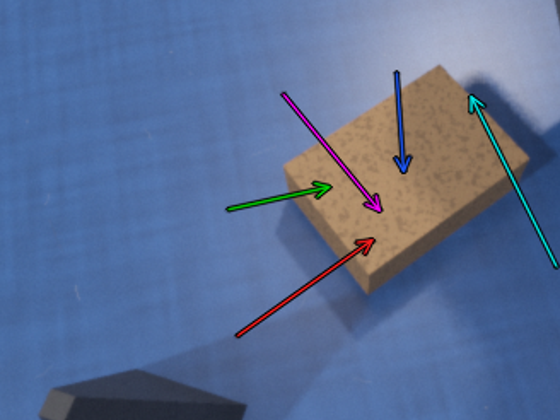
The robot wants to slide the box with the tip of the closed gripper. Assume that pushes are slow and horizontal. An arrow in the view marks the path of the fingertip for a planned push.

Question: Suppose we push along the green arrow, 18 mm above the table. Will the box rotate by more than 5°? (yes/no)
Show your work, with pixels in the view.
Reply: The push goes from (228, 209) to (329, 187).
In the view, it goes mostly right.
The center of mass is at (404, 176). Projected to the push's height, it's at (405, 170).
The push's line passes through the center of mass.
Pushing right, through the center of mass, slides it with almost no turn.
Answer: no
